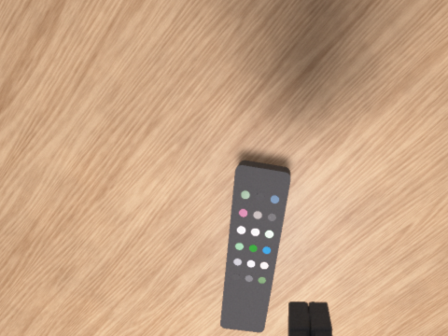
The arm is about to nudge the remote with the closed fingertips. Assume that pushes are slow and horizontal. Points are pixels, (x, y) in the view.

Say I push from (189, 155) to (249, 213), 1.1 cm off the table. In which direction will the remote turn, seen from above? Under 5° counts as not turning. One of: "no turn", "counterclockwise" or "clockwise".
clockwise
